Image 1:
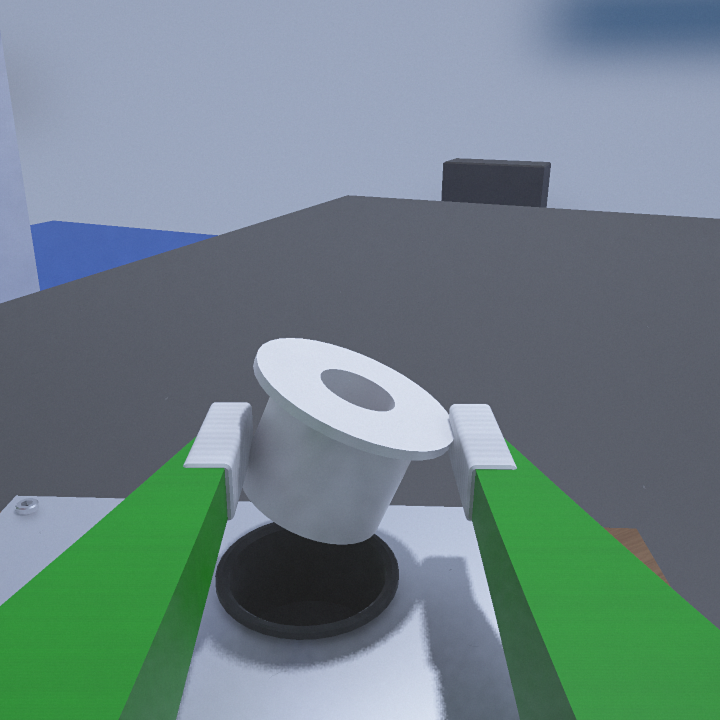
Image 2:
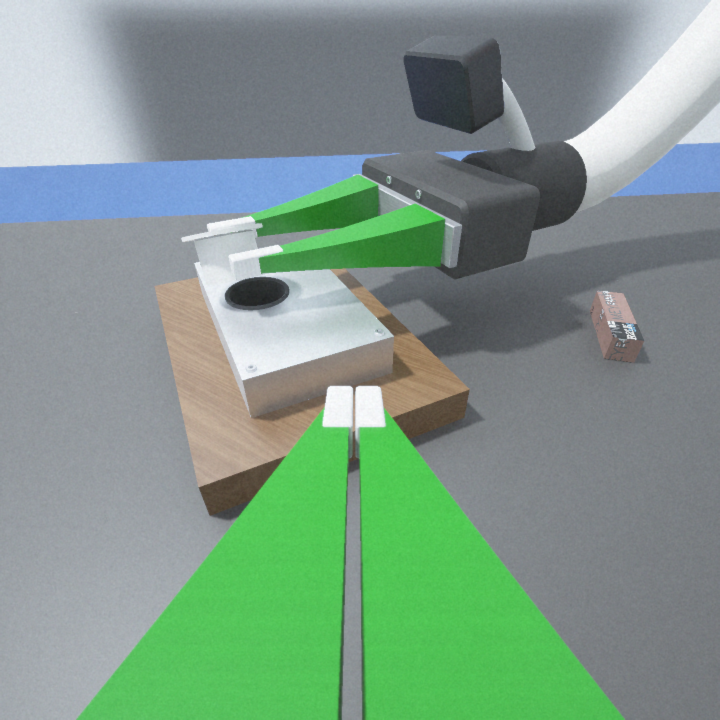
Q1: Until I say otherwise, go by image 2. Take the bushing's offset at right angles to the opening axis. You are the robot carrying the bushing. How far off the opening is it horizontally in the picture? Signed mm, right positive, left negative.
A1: -11 mm

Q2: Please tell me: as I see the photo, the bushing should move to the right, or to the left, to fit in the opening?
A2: To the right

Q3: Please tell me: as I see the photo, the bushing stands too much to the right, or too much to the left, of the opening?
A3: Too much to the left

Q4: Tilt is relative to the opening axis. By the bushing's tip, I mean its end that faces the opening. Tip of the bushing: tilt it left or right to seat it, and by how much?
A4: Left by 4°

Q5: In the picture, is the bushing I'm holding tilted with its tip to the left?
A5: No

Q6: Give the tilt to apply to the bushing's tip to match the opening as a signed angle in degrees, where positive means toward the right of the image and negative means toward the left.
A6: -4°

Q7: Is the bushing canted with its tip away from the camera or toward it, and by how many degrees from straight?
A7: Tip toward the camera, 21°

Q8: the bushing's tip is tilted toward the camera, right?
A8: yes

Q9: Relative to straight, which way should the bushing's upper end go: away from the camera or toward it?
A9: Its upper end should go toward the camera.

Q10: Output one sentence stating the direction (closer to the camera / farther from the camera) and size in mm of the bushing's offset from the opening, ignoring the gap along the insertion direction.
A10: The bushing is 2 mm closer to the camera.

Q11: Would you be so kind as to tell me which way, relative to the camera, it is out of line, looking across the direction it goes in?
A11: Toward the camera

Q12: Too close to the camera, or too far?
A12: Too close.
